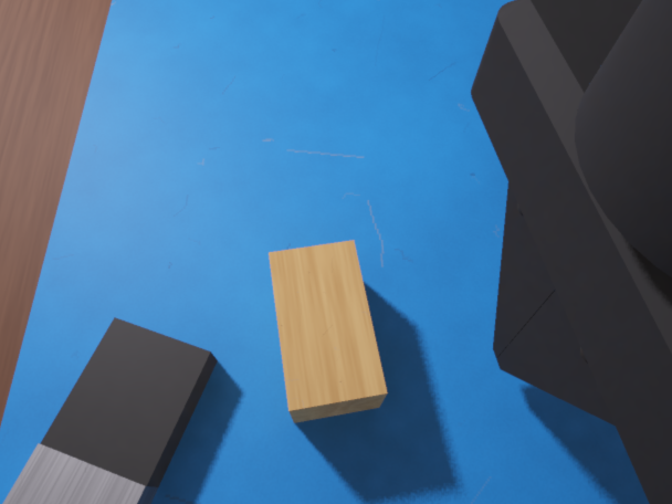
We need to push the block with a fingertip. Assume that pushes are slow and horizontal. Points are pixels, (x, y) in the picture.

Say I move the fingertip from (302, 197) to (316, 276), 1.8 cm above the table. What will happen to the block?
It slides along with almost no turn.
